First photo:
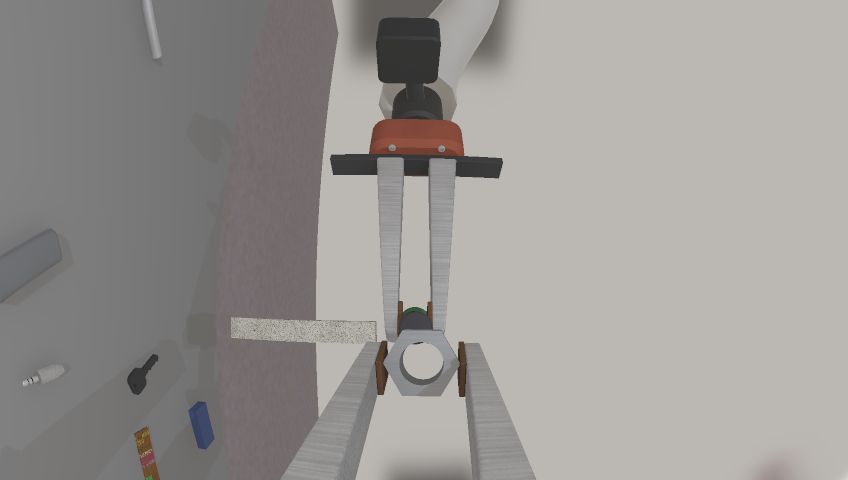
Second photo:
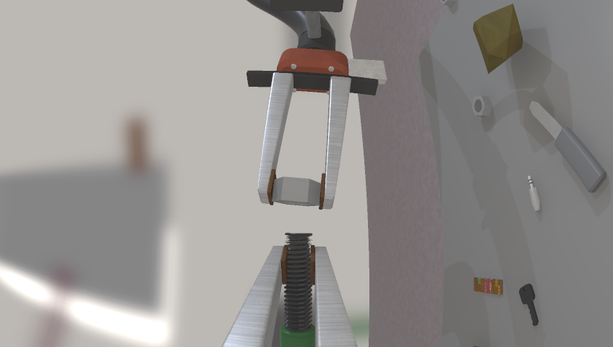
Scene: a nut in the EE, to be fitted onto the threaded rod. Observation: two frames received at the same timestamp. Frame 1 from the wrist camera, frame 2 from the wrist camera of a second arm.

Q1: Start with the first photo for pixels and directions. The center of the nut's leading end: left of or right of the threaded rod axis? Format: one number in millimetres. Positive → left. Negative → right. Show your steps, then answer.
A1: Leading end at (423,359), threaded rod at (416,328)
Gap along the axis ≈ 17.9 mm
Pushed straight on, it lands at (421,354)
Its miss has a component of 5.6 px right
Scale that way ≈ 2.15 px/mm
Offset = 5.6 / 2.15 = 2.6 mm
Final answer: -2.6
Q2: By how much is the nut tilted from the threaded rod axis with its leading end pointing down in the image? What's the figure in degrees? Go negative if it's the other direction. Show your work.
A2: Leading end at (423,359)
10 mm back along its center line: (421,362)
If it were straight, that would be at (423,363)
The difference has a component of 0.5 px up in the image
At about 2.5 px/mm, that's 0.5 / 2.5 = 0.2 mm
Its back end leans asin(0.2 / 10) = 1° that way, so its leading end points down in the image
Final answer: 1
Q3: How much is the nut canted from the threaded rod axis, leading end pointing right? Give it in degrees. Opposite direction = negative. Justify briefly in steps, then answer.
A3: Leading end at (423,359)
10 mm back along its center line: (421,362)
If it were straight, that would be at (423,363)
The difference has a component of 2.0 px left
At about 2.57 px/mm, that's 2.0 / 2.57 = 0.8 mm
Its back end leans asin(0.8 / 10) = 5° that way, so its leading end points right
Final answer: 5
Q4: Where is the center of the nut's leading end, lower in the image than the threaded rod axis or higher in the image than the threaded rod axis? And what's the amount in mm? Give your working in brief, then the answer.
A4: Leading end at (423,359), threaded rod at (416,328)
Gap along the axis ≈ 17.9 mm
Pushed straight on, it lands at (421,354)
Its miss has a component of 26.3 px down in the image
Scale that way ≈ 2.11 px/mm
Offset = 26.3 / 2.11 = 12.5 mm
Final answer: Lower, 12.5 mm
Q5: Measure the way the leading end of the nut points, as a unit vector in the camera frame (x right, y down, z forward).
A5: [0.04, 0.18, 0.98]
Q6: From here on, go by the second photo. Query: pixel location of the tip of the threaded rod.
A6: (298,233)
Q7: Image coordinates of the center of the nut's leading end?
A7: (295,203)
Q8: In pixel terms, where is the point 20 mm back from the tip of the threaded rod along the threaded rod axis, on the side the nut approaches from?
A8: (299,197)
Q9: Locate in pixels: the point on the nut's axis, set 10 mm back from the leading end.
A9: (297,187)
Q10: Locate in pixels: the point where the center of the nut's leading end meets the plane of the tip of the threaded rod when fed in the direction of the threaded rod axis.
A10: (295,233)
